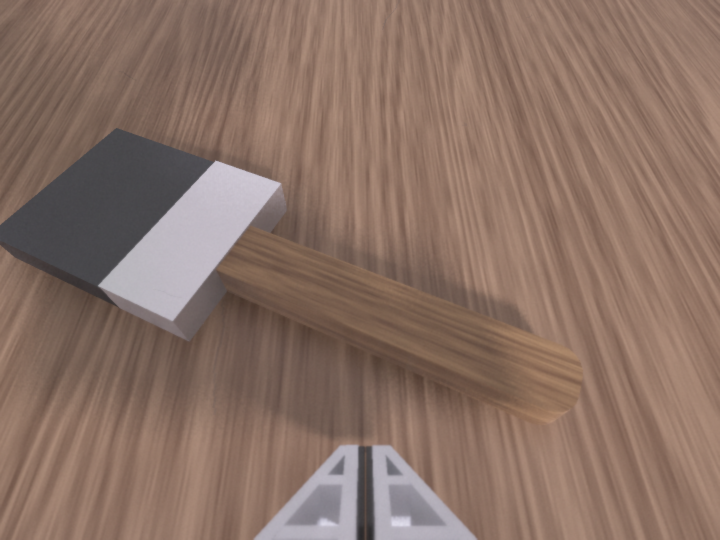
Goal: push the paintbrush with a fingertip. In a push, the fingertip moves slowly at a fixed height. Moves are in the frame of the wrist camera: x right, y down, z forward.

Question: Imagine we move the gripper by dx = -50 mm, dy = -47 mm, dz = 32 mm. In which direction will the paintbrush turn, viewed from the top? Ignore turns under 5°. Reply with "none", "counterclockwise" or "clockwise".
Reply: none
